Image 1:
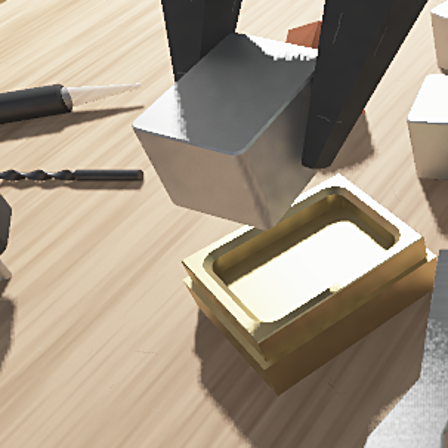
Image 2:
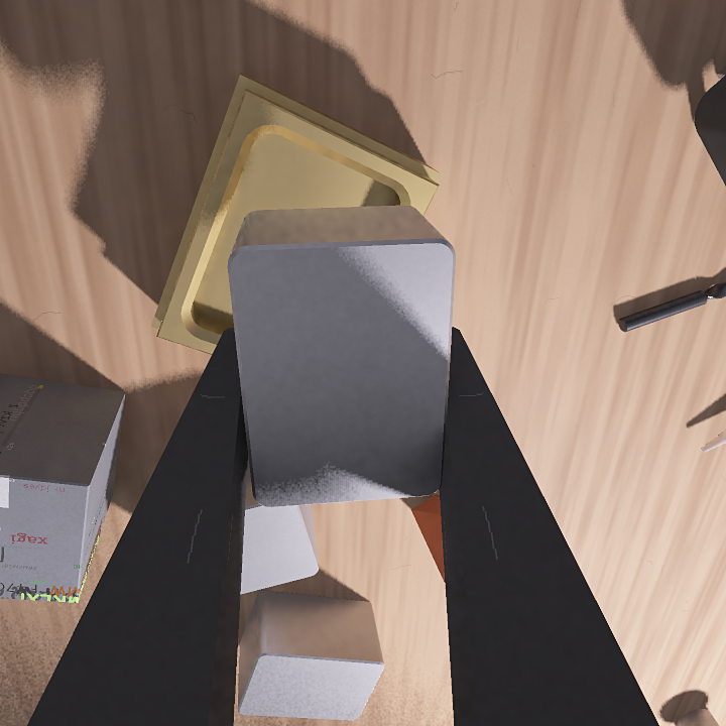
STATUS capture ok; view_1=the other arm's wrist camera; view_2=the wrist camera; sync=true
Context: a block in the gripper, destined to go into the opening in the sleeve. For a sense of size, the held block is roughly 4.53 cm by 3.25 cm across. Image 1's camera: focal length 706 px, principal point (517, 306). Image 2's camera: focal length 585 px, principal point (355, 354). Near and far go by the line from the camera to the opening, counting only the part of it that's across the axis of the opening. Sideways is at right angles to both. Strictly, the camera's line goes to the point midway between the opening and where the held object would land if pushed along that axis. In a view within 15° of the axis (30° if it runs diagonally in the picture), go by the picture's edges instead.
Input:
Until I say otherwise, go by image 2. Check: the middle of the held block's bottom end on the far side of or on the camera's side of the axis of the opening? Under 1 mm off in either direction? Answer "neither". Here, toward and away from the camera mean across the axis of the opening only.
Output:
far side
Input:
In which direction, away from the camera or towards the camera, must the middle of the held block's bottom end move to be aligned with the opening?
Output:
towards
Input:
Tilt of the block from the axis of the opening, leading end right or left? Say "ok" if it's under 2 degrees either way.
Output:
right
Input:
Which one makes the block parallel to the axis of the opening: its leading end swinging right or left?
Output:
left
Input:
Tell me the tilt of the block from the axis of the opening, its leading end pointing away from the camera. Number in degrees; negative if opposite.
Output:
3.2
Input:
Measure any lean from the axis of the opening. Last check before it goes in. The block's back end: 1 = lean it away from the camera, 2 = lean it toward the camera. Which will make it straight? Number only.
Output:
1
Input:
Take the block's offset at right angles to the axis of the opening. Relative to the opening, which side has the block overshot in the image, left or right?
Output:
Right
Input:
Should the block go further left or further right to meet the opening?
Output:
left
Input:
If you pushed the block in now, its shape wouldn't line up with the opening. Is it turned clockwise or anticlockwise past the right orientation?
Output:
It's turned anticlockwise past it.
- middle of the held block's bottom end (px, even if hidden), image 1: (264, 165)
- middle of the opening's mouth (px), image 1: (302, 248)
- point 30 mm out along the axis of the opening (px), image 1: (274, 171)
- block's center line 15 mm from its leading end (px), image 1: (248, 123)
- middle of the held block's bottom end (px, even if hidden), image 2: (335, 324)
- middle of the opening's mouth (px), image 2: (294, 263)
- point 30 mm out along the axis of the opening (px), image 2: (303, 313)
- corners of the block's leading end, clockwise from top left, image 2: (244, 213), (418, 207), (412, 416), (264, 425)
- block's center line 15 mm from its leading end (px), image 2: (341, 356)
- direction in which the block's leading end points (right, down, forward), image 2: [-0.09, -0.42, 0.90]
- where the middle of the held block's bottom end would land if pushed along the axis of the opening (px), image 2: (322, 275)
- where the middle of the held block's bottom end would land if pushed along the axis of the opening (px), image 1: (291, 236)
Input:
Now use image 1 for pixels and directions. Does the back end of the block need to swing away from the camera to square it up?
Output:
Yes
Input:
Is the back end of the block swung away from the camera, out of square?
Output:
No
